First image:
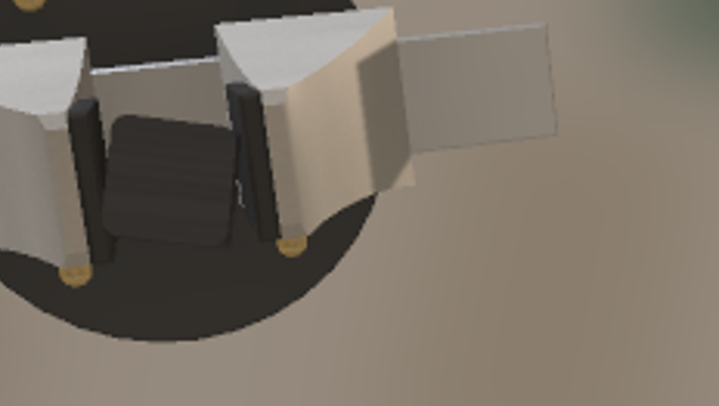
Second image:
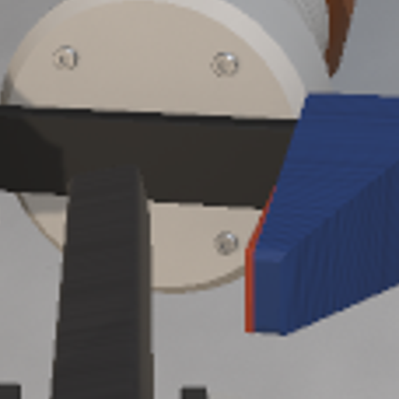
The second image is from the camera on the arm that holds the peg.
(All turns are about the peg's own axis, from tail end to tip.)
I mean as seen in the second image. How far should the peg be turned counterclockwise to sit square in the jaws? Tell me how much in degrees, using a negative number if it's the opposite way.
-14
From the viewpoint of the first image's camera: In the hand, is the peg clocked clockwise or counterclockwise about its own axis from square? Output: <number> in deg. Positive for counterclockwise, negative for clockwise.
-14
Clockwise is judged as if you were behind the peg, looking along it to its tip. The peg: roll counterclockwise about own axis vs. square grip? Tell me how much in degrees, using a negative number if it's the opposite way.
+14
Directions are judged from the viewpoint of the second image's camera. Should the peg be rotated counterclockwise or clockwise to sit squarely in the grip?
clockwise
